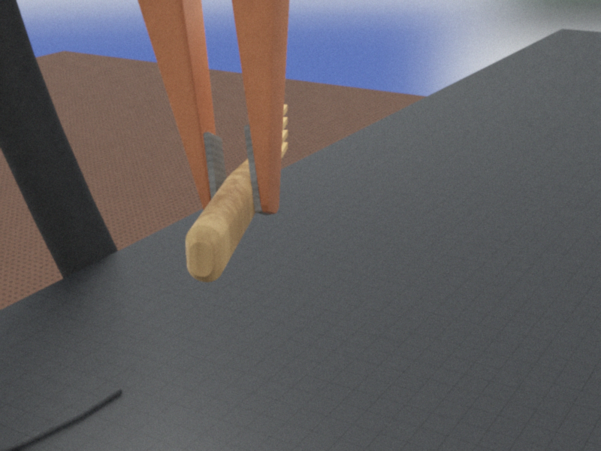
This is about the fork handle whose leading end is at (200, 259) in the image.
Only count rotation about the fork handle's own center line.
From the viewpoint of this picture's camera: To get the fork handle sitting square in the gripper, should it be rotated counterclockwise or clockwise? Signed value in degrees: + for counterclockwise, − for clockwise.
12

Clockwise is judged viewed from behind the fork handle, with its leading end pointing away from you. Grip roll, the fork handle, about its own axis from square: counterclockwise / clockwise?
Counterclockwise
